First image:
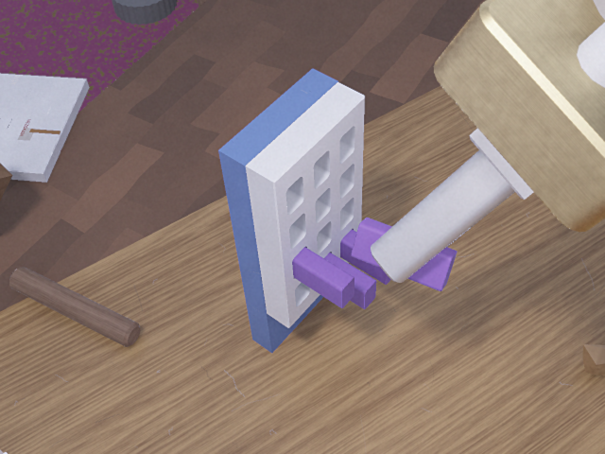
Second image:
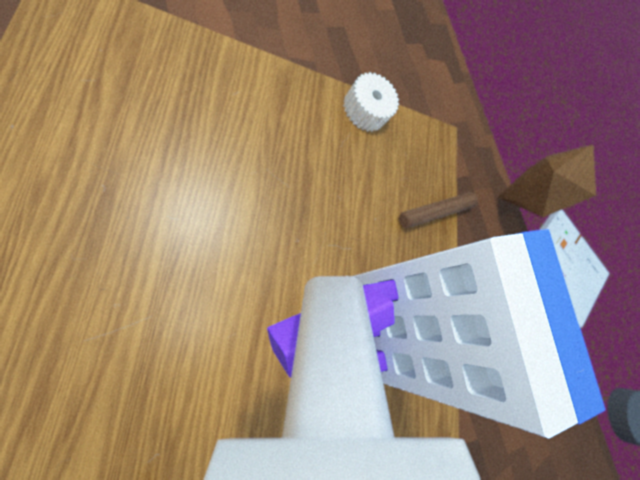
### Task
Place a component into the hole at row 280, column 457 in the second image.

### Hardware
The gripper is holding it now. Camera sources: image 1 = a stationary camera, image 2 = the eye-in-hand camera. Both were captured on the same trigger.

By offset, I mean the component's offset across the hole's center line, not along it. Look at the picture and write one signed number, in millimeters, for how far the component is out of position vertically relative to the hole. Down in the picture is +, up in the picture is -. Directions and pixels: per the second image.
+2.3 mm
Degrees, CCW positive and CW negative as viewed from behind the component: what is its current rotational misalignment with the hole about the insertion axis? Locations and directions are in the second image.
-31°
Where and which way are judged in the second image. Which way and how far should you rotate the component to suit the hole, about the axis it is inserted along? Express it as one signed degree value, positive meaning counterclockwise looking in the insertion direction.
+31°
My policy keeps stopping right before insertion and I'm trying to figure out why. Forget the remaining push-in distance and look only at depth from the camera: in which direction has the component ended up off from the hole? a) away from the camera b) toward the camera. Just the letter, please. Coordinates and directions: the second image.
a
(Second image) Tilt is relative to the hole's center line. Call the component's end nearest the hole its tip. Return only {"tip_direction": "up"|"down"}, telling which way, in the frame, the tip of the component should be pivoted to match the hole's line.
{"tip_direction": "down"}
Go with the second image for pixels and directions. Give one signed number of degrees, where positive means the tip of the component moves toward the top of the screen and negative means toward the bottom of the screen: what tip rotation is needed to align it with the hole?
-12
